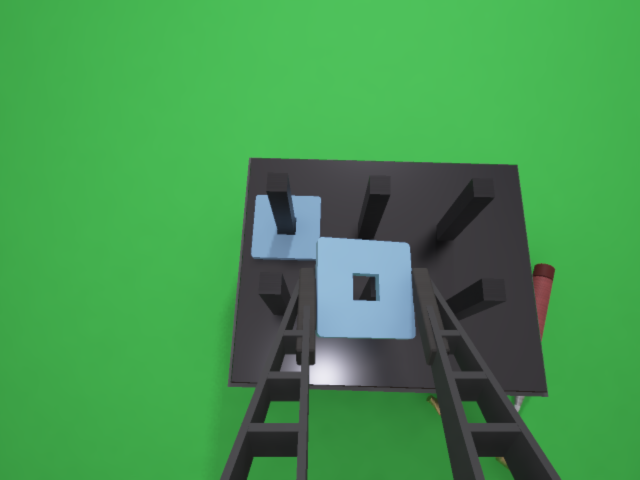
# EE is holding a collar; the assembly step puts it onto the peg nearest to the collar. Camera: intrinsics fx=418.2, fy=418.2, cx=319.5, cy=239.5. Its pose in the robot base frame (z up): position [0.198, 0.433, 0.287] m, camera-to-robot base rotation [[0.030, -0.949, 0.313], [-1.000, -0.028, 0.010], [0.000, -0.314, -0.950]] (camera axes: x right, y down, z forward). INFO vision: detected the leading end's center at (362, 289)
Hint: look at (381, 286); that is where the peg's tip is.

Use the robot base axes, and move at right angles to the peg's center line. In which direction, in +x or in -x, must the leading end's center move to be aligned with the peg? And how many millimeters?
2 mm +x

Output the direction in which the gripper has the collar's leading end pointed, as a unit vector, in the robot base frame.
[0.00, 0.20, -0.98]

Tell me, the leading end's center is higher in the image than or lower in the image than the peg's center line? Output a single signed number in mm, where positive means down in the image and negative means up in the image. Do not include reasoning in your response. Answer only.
2

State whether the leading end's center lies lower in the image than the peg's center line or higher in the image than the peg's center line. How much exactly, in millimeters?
2 mm lower

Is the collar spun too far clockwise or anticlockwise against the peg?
anticlockwise

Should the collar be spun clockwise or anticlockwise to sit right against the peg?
clockwise

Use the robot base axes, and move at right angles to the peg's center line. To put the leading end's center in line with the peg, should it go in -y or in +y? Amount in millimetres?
8 mm -y

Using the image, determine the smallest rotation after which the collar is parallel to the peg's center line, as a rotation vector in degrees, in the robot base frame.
[-12, 0, 0]

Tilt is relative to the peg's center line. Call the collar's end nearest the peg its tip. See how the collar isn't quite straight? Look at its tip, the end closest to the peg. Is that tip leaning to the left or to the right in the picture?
Left

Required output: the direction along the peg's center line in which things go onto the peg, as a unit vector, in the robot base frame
[0.00, 0.00, -1.00]
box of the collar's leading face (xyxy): [315, 240, 411, 339]
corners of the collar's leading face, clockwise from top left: (315, 240), (405, 246), (411, 339), (315, 337)
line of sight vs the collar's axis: 21 deg
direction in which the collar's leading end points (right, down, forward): [-0.20, 0.30, 0.93]

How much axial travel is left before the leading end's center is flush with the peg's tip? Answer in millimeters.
Can't tell exactly from nearly end-on: roughly 0 to 13 mm. A look from the side would help.
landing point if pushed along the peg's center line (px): (361, 292)
